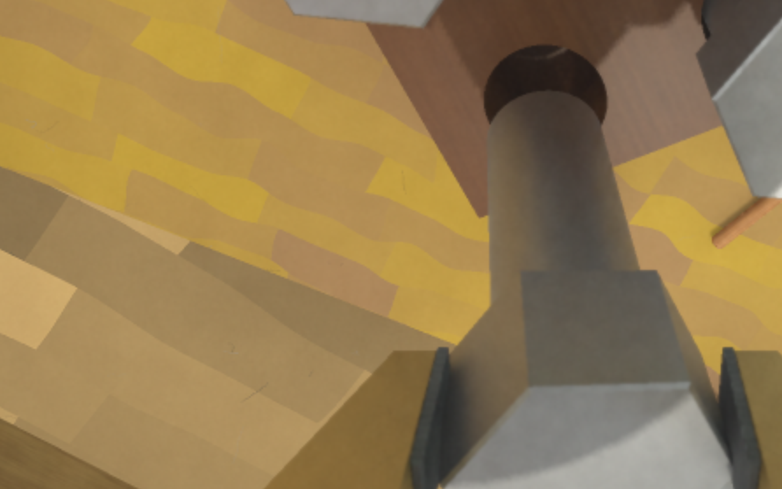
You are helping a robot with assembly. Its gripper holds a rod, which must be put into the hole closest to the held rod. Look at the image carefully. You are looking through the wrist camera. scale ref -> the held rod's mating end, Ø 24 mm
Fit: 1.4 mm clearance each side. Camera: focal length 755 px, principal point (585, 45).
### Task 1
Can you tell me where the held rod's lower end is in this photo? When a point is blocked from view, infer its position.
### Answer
(545, 140)

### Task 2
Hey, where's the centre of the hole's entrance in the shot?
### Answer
(545, 102)

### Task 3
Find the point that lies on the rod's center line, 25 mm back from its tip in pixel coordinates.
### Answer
(556, 219)

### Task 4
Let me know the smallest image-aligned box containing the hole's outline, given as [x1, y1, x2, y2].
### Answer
[483, 44, 607, 156]

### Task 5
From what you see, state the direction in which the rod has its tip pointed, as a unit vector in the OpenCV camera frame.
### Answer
[-0.13, -0.44, 0.89]

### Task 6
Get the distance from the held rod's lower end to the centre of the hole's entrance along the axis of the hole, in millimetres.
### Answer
8.9

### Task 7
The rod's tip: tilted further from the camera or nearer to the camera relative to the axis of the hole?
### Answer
nearer

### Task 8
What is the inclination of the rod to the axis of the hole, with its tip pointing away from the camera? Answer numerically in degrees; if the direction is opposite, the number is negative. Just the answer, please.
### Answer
-4.2

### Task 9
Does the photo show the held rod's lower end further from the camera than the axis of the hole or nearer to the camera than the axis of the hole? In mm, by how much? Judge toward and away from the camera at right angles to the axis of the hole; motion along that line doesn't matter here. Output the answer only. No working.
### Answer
4.5 mm further
